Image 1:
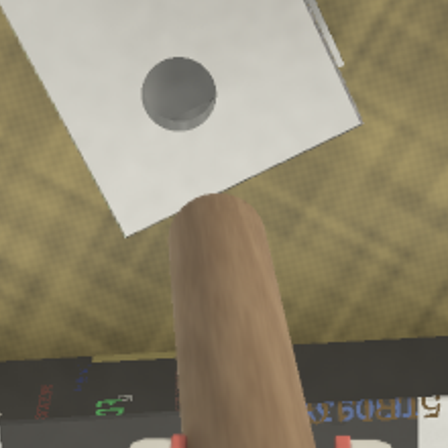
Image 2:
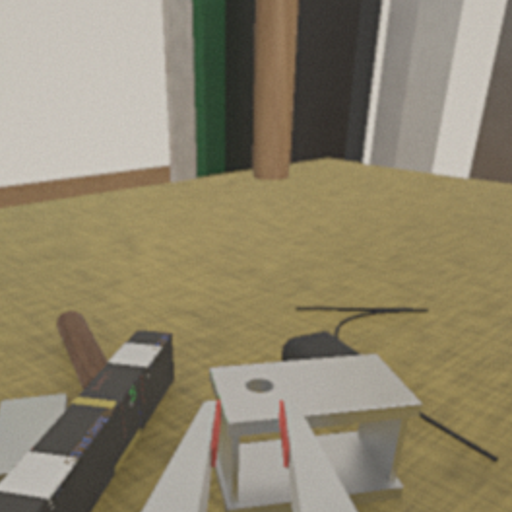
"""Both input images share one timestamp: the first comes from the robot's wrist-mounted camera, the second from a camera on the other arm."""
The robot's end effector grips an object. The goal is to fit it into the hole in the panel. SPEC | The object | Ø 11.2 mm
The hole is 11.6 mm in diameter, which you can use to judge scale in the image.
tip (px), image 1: (217, 240)
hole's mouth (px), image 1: (178, 94)
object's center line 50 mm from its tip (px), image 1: (244, 421)
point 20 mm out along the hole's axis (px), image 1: (177, 128)
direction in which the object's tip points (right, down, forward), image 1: [-0.05, -0.44, 0.90]
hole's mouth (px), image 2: (259, 385)
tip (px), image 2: (271, 176)
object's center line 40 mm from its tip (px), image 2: (276, 17)
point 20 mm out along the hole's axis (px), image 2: (261, 338)
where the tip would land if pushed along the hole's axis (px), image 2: (262, 392)
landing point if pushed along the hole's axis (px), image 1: (212, 79)

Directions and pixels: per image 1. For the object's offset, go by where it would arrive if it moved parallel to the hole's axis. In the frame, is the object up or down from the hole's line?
It's up from the line in the frame.

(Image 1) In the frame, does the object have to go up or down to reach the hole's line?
It has to go down in the frame.

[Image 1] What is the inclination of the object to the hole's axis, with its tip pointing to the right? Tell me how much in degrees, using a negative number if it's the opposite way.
-2
